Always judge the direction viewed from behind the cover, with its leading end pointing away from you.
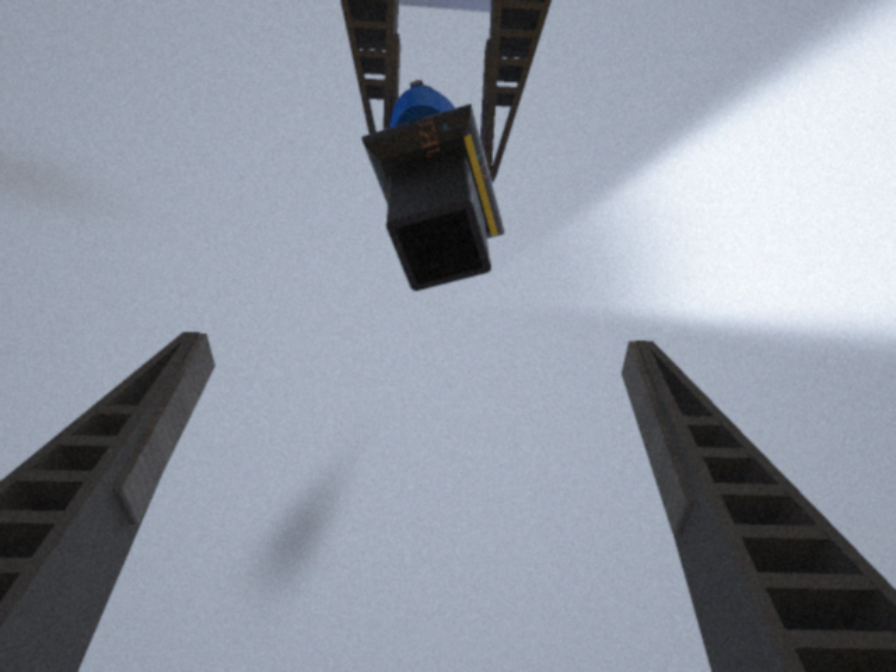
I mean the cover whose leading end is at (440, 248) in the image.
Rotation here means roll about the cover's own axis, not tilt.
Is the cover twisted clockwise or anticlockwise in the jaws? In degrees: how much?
19° clockwise
